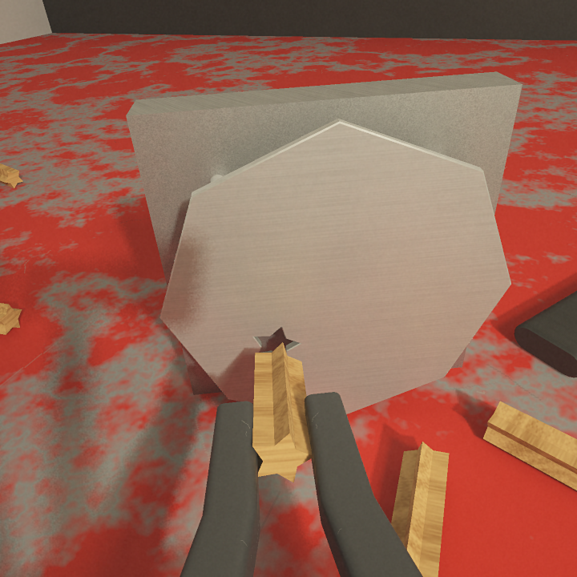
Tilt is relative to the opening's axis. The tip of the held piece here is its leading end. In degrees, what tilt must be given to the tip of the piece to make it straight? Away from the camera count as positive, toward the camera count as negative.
-12°

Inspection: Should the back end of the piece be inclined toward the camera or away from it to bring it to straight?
The back end should be inclined 12° away from the camera.

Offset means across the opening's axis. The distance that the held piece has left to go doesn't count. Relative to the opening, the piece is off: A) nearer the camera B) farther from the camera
A

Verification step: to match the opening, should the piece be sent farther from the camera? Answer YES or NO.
YES
